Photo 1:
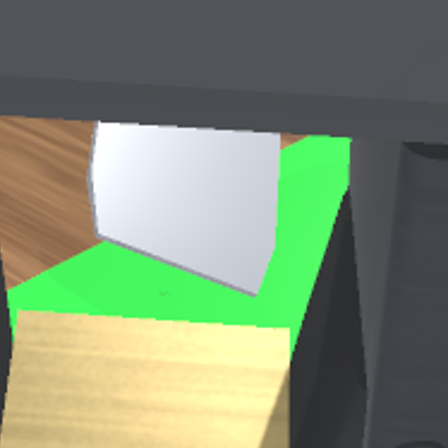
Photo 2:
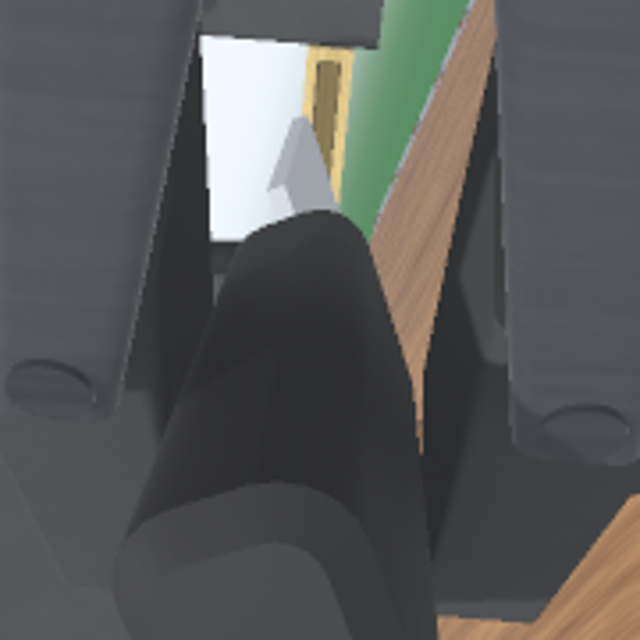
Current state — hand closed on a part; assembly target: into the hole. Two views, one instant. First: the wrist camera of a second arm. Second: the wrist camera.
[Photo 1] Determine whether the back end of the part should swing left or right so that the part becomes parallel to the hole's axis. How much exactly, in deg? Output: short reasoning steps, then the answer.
Tip at (179, 266)
10 mm back along its center line: (185, 201)
If it were straight, that would be at (183, 201)
The difference has a component of 1.7 px right
At about 7.76 px/mm, that's 1.7 / 7.76 = 0.2 mm
Its back end leans asin(0.2 / 10) = 1° that way, so its tip points left
Answer: Left, 1°
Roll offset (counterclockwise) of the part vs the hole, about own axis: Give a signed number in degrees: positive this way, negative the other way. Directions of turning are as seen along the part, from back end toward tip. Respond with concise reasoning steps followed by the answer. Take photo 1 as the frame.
Across its tip, its midline runs from (97, 235) to (254, 295)
Matched to the hole, that would run from (90, 259) to (268, 274)
So it's rolled about 24° counterclockwise
Answer: +24
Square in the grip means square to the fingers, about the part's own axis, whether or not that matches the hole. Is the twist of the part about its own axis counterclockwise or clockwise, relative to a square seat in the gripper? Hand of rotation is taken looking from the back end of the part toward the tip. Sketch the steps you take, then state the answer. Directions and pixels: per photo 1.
Across its tip, its midline runs from (97, 235) to (254, 295)
Square in the fingers, that would run from (90, 258) to (268, 275)
So it's rolled about 23° counterclockwise
Answer: Counterclockwise
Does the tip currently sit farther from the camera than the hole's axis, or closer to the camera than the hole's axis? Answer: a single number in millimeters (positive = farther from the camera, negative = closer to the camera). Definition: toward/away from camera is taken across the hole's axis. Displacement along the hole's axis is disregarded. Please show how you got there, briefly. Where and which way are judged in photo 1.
Tip at (179, 266), hole at (152, 334)
Gap along the axis ≈ 11.7 mm
Pushed straight in, it lands at (173, 348)
Its miss has a component of 12.6 px farther from the camera
Scale that way ≈ 4.64 px/mm
Offset = 12.6 / 4.64 = 2.7 mm
Answer: +2.7
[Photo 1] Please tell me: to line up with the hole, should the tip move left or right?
Left
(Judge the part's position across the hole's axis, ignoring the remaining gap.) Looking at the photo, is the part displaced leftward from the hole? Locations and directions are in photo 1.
No
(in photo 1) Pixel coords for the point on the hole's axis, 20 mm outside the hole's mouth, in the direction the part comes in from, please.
(163, 196)
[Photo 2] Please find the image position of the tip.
(336, 212)
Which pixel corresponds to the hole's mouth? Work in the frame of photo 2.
(319, 172)
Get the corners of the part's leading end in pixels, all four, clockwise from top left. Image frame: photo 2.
(304, 126), (311, 123), (366, 292), (360, 294)
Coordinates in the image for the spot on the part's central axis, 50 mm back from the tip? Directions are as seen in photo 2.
(324, 330)
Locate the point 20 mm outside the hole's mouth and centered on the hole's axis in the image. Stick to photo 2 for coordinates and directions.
(316, 200)
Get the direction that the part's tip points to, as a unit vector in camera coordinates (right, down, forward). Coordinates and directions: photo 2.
[0.06, -0.48, 0.88]
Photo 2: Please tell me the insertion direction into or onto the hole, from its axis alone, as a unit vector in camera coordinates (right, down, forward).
[0.04, -0.46, 0.89]
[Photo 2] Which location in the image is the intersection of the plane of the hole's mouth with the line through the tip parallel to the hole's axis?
(337, 195)
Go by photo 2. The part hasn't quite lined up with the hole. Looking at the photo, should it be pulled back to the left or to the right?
It should be pulled back to the left.
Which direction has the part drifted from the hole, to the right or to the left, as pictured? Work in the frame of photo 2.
It has drifted to the right.
